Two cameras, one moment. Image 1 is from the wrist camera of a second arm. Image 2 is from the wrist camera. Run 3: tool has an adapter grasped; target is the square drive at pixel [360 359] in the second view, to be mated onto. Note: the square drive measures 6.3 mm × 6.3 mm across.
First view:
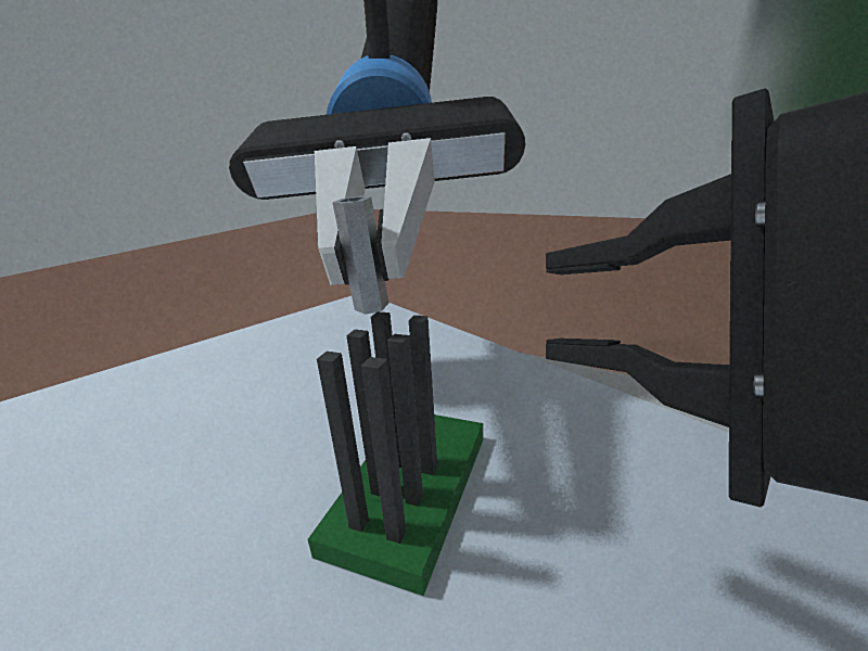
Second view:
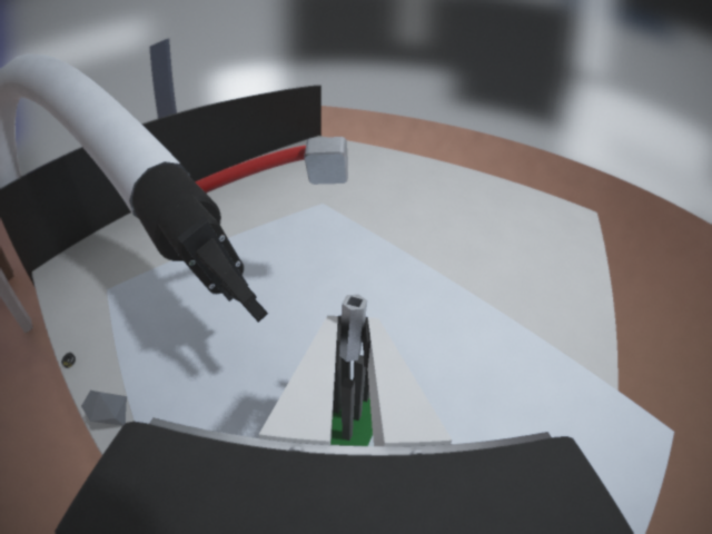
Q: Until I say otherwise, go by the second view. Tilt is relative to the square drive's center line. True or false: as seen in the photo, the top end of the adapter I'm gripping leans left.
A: False
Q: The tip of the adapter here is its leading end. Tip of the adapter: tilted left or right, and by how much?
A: Left by 3°
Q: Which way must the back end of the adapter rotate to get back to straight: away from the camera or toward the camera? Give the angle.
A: Toward the camera, 3°
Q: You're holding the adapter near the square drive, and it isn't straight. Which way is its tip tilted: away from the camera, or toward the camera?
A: toward
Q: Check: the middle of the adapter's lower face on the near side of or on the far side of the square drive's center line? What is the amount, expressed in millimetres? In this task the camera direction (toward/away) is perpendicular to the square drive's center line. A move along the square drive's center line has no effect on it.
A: near side, 3.2 mm
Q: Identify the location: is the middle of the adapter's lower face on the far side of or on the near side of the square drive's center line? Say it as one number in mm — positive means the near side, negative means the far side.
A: 3.2
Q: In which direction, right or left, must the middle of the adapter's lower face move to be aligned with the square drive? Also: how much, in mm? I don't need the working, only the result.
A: right, 6.1 mm
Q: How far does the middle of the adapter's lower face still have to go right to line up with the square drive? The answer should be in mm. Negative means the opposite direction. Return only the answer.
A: 6.1
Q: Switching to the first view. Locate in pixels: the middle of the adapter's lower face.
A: [371, 307]
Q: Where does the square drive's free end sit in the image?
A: [357, 333]
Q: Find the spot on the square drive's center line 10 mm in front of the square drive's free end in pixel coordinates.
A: [353, 308]
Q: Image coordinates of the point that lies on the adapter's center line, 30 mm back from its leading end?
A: [357, 228]
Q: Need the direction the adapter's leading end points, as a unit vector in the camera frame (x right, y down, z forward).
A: [0.10, 0.89, 0.45]
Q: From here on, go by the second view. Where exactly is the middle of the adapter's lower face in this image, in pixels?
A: [350, 353]
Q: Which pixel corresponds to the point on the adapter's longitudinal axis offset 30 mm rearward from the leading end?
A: [353, 315]
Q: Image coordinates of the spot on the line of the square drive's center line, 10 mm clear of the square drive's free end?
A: [360, 348]
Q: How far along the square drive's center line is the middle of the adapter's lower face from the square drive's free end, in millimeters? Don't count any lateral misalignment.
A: 9.0 mm
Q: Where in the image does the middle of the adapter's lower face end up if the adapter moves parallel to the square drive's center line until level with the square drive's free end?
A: [349, 362]
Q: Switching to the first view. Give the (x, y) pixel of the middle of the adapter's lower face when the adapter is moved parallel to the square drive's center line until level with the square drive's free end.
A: [374, 329]
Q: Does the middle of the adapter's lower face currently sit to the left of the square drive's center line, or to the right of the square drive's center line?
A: right
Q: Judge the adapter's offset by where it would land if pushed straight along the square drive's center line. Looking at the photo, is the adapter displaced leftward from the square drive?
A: No
